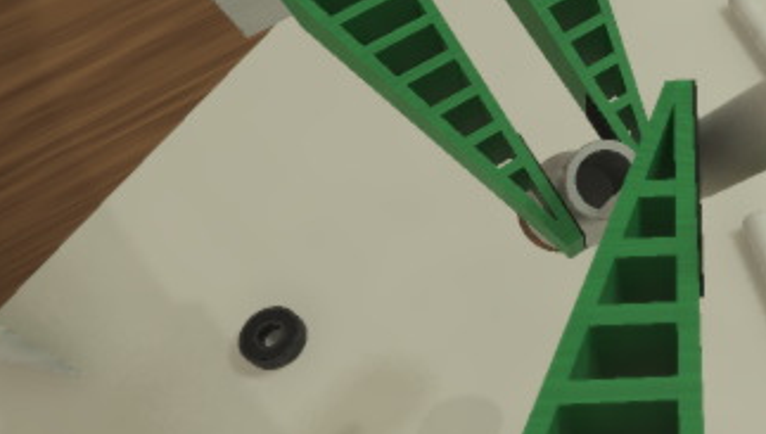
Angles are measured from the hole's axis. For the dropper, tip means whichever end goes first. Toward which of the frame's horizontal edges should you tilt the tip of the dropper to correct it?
Toward the top edge
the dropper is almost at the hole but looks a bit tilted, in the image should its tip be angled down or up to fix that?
its tip should be angled up.
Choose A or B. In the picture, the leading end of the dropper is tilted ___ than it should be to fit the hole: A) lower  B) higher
A
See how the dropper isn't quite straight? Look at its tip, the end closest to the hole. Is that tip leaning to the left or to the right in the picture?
Left
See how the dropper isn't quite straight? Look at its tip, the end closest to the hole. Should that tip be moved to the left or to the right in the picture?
Right
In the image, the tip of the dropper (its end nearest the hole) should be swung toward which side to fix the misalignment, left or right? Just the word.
right
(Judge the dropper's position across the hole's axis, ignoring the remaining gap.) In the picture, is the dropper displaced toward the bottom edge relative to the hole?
Yes
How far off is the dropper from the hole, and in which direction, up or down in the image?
7.0 mm down
